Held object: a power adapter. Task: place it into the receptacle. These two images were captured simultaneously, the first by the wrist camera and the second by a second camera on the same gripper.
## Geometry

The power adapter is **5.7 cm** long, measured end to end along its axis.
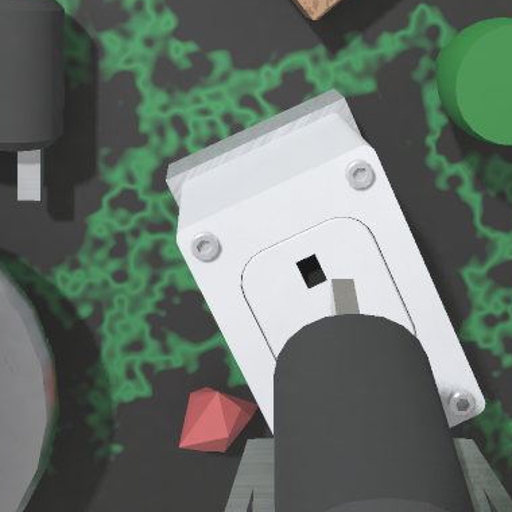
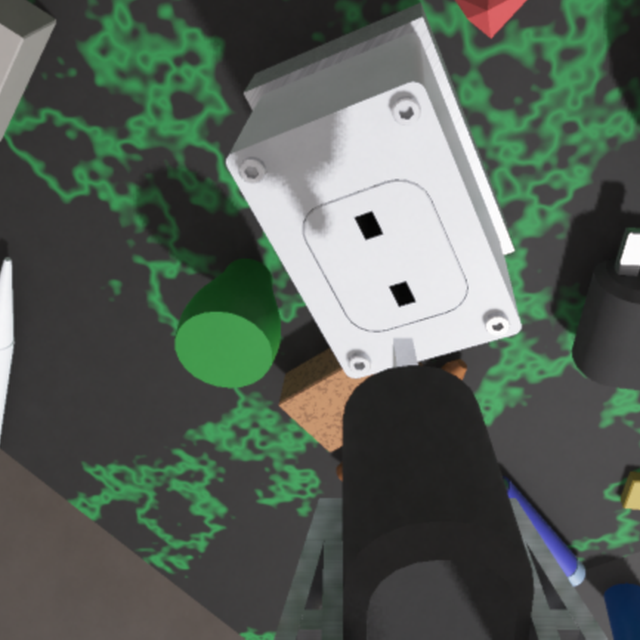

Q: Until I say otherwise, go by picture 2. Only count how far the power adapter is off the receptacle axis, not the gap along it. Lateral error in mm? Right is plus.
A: 4 mm
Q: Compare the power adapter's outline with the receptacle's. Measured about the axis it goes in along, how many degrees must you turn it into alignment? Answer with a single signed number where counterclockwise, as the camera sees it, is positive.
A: +24.0 degrees
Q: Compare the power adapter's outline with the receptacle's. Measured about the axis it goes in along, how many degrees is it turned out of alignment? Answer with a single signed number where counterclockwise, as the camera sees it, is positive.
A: -24.0 degrees
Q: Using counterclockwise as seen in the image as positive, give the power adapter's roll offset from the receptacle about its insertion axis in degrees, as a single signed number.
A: -24.0
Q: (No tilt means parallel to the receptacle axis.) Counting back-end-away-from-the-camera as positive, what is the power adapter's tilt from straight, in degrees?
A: -9.6 degrees
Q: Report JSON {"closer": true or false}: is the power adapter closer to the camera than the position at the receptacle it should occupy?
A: {"closer": false}
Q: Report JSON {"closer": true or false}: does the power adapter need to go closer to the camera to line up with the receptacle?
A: {"closer": true}
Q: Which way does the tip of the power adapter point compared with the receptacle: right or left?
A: Left
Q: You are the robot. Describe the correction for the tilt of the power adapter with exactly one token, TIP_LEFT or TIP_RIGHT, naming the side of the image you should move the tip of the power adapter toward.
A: TIP_RIGHT
